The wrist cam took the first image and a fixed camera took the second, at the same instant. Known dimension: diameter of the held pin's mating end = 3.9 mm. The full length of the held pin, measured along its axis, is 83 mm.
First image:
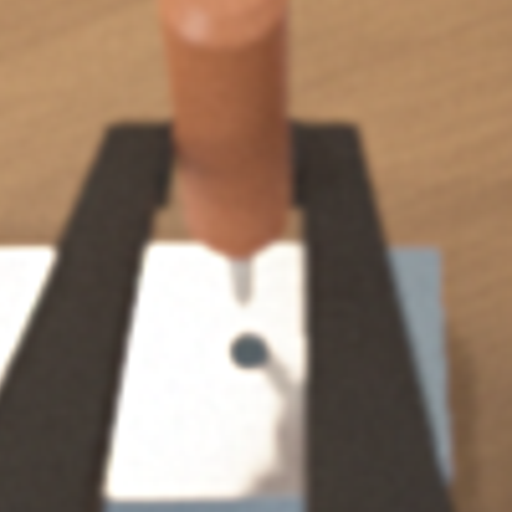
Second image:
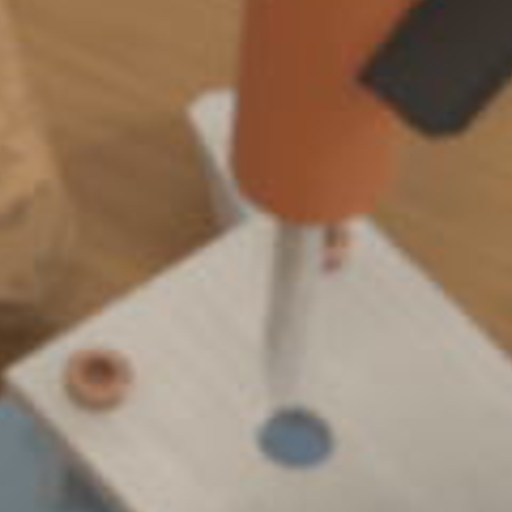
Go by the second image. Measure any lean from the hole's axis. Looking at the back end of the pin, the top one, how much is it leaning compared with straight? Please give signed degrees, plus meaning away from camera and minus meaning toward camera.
+2°
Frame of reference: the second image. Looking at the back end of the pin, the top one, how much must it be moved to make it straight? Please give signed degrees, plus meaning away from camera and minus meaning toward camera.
-2°
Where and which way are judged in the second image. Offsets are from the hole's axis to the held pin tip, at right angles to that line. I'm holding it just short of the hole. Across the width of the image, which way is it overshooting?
To the left.
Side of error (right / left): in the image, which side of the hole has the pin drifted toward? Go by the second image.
Left
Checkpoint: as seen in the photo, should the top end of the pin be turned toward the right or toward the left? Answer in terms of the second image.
right
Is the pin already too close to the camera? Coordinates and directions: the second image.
Yes
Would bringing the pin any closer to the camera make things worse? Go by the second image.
Yes
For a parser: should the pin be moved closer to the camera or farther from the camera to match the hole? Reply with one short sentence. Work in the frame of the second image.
It should be moved farther from the camera.
